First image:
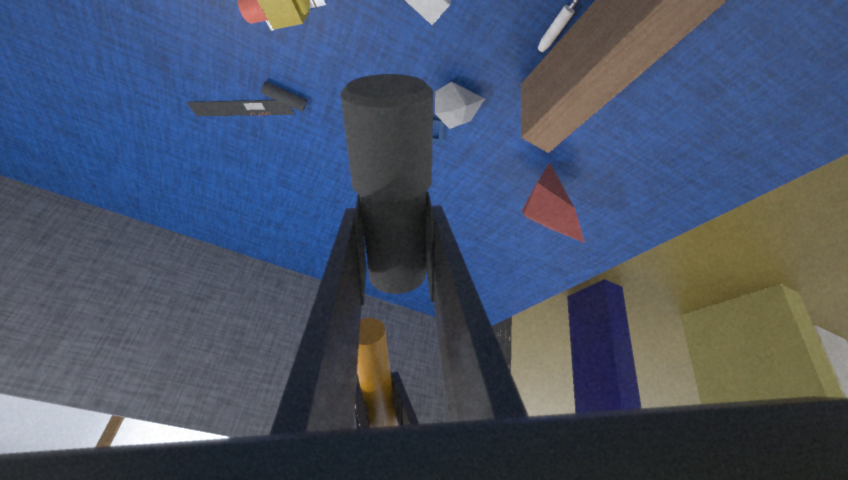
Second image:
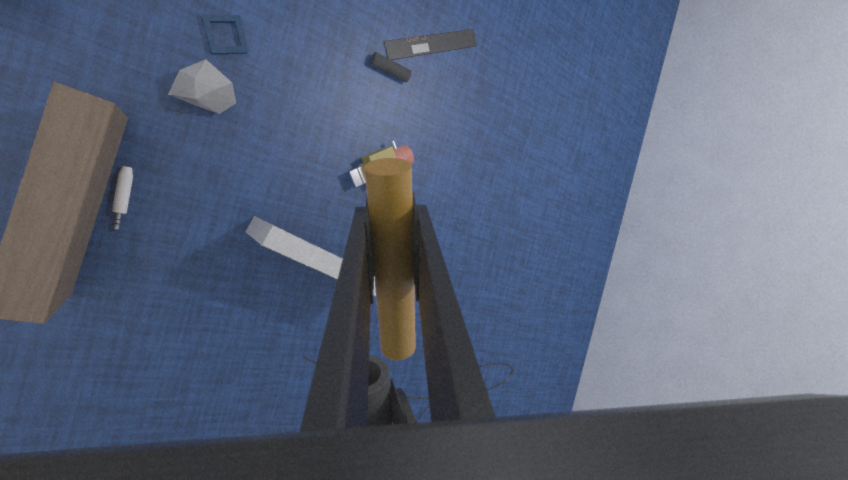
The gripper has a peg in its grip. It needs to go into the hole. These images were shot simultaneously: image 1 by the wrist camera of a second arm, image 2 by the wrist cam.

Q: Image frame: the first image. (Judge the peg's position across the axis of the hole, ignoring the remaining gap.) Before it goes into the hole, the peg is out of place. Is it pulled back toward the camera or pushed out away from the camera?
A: Pulled back
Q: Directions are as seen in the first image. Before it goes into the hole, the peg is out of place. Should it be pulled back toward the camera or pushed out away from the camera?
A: Pushed out
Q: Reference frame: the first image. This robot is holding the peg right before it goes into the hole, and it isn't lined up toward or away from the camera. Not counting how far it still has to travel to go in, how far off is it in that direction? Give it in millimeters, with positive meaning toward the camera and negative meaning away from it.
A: +7 mm
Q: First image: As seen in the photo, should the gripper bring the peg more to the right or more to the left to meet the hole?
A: It should bring it more to the right.
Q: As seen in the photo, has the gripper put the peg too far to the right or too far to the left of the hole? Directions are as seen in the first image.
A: It has put it too far to the left.
